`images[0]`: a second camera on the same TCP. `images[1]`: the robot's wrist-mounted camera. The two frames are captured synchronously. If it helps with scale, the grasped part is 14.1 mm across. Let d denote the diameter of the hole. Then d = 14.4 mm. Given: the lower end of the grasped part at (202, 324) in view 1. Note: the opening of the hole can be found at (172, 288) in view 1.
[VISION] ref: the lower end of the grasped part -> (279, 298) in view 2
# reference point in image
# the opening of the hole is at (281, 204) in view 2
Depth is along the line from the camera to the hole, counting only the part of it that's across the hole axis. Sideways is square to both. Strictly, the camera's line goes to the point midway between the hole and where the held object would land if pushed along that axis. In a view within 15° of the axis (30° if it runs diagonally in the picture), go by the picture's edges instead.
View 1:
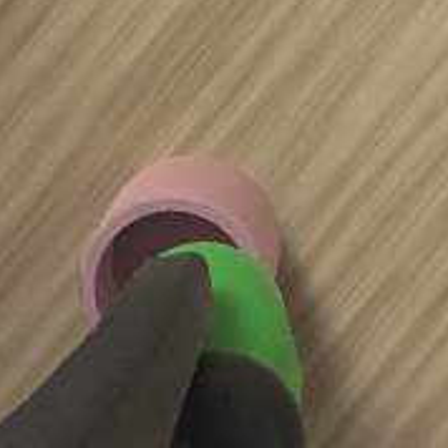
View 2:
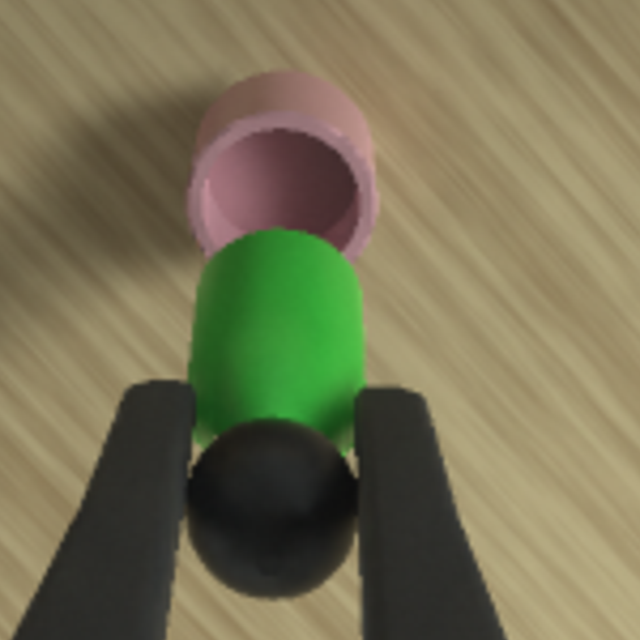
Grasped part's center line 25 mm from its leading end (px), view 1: (215, 432)
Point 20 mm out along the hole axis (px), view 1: (136, 370)
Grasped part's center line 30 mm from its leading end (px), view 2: (271, 528)
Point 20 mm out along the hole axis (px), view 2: (275, 289)
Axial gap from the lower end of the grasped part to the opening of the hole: 12 mm
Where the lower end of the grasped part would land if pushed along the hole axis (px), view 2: (281, 249)
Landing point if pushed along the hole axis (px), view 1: (218, 280)

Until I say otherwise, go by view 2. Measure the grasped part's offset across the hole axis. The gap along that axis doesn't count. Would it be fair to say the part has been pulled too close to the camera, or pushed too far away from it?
pushed

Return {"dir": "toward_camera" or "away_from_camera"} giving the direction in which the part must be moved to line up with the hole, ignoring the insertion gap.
{"dir": "toward_camera"}

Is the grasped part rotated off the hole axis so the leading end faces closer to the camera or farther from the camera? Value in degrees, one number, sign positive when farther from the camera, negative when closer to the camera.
-10

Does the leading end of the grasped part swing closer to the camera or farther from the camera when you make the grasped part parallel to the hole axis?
Farther
